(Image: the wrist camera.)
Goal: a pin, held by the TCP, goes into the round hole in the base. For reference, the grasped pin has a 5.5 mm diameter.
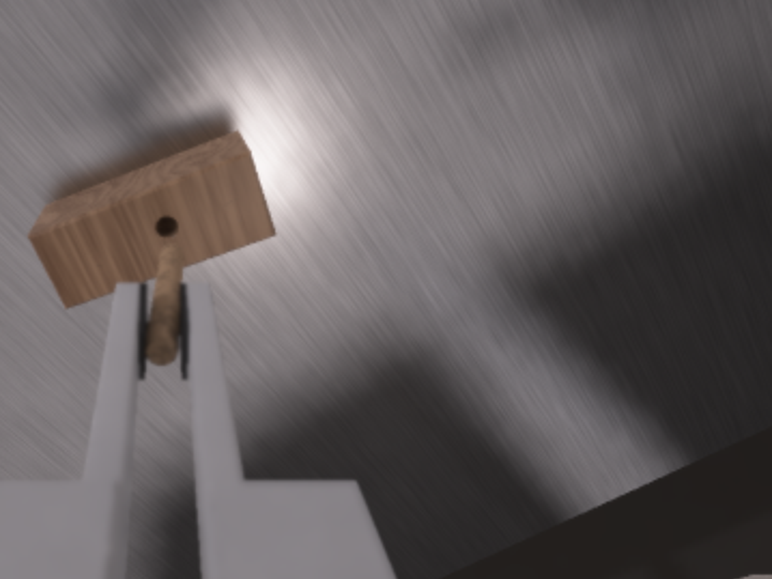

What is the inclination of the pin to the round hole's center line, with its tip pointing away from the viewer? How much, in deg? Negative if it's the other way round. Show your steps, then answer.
Tip at (172, 253)
30 mm back along its center line: (166, 303)
If it were straight, that would be at (174, 313)
The difference has a component of 9.6 px toward the viewer
At about 4.66 px/mm, that's 9.6 / 4.66 = 2.1 mm
Its rear end leans asin(2.1 / 30) = 4° that way, so its tip points away from the viewer
Answer: 4
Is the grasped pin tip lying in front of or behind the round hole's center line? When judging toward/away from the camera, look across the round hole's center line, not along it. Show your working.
Tip at (172, 253), round hole at (167, 227)
Gap along the axis ≈ 12.2 mm
Pushed straight in, it lands at (171, 235)
Its miss has a component of 8.0 px away from the viewer
Scale that way ≈ 3.72 px/mm
Offset = 8.0 / 3.72 = 2.2 mm
Answer: behind
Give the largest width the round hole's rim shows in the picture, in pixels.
22
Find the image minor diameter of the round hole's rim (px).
21
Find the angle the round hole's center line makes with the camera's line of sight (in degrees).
20
